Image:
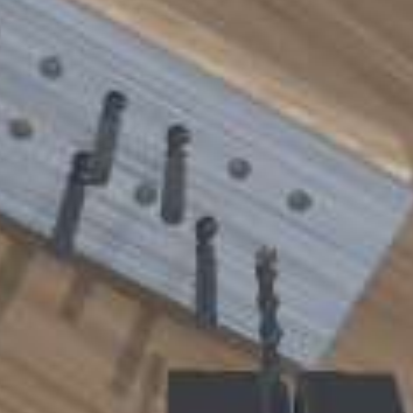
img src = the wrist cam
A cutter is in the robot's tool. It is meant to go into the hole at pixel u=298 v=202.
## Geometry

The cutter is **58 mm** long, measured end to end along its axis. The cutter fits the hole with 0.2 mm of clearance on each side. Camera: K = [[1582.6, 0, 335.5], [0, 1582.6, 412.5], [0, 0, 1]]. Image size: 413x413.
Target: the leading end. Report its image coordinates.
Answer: [267, 269]

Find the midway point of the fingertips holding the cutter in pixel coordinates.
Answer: [280, 408]

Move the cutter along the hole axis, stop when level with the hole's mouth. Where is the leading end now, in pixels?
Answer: [259, 189]

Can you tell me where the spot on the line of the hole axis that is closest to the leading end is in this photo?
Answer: [313, 283]

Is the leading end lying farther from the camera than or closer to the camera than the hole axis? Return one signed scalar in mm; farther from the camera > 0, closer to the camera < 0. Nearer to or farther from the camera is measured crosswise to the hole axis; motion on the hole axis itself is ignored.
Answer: -3

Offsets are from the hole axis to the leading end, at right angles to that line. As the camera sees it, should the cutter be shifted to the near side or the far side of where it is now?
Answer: the far side

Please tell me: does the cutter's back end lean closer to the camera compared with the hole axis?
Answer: no

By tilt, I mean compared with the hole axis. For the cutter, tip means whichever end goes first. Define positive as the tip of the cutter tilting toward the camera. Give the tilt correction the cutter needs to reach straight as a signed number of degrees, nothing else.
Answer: -9.0
